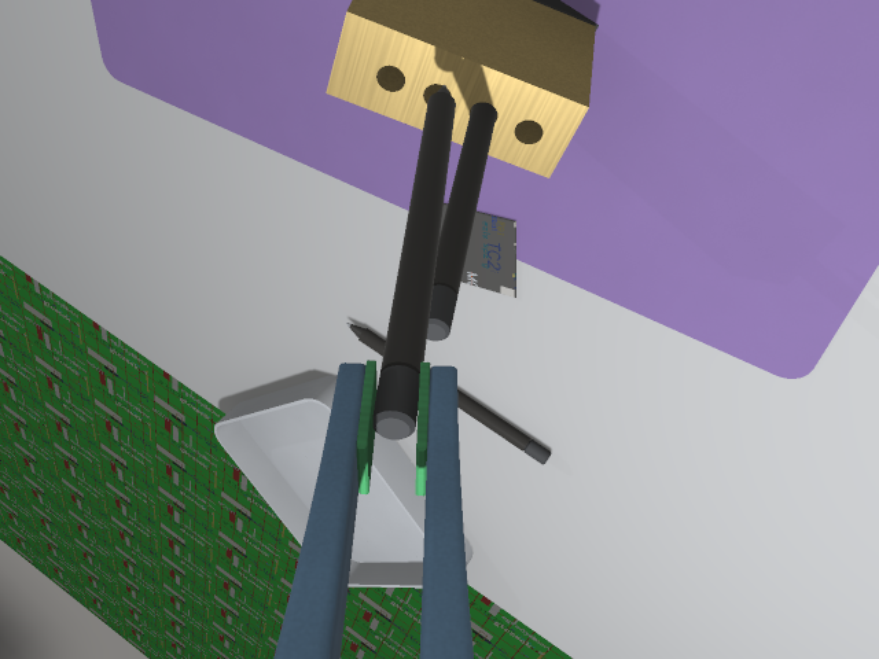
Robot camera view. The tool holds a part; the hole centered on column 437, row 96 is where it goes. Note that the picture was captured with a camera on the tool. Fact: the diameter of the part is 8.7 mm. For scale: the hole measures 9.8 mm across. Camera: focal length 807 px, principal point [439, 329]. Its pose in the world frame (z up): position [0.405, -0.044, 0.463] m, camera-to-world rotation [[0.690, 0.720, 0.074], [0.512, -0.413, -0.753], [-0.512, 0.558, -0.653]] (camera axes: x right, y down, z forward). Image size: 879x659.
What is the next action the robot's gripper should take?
Tilt the part's rear end 4 degrees to the left and 6 degrees away from the viewer, pivoting on its leading end. Move the part 1 mm to the left and 10 mm away from the viewer. Then guide it straight in.
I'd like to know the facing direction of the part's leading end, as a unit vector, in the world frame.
[-0.39, -0.21, -0.89]
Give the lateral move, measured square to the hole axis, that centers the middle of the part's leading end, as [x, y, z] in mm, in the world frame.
[2.3, -10.2, 0.2]
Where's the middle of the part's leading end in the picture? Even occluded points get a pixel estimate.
[444, 85]
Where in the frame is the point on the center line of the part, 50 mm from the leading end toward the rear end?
[431, 173]
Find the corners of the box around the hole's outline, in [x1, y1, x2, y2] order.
[423, 84, 451, 109]
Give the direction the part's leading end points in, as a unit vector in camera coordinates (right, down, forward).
[0.08, -0.69, 0.72]
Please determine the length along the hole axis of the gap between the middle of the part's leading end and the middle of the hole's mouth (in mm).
9 mm
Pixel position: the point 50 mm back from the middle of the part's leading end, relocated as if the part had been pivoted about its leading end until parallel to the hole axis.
[415, 183]
